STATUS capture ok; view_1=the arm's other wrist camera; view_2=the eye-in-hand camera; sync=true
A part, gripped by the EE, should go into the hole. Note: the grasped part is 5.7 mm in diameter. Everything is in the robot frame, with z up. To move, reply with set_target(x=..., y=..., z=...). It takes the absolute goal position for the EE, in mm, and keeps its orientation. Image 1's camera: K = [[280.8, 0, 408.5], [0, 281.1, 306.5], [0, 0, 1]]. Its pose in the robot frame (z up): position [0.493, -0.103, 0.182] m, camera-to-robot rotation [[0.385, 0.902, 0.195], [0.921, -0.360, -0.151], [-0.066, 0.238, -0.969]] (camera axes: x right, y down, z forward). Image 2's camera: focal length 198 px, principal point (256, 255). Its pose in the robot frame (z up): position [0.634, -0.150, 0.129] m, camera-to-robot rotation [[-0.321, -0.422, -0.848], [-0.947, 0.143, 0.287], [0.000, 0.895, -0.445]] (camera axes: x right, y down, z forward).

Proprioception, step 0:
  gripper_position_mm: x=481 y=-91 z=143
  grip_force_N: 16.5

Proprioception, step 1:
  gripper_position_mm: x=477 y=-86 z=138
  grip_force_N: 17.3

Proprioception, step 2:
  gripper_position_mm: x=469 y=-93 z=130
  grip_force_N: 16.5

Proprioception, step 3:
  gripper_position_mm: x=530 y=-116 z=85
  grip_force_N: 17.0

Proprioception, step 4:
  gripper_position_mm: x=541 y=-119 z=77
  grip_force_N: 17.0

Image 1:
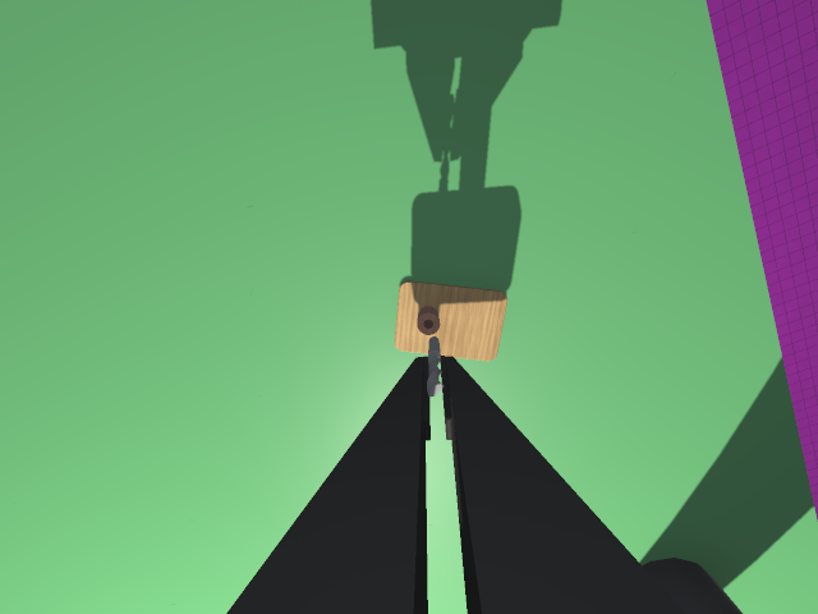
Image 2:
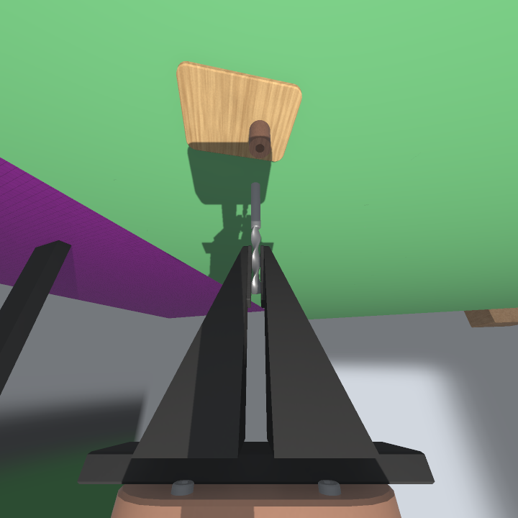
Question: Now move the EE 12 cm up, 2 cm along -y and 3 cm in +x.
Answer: set_target(x=571, y=-139, z=197)
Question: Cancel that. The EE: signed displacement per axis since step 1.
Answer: x=64 y=-33 z=-61
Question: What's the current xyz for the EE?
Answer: x=541 y=-119 z=77
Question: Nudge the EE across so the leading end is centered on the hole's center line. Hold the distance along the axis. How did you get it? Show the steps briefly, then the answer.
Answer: Now at x=541 y=-119 z=77
Move by x=-1 y=-3 z=0
x: 541 - 1 = 540
y: -119 - 3 = -122
z: 77 + 0 = 77
Answer: set_target(x=540, y=-122, z=77)
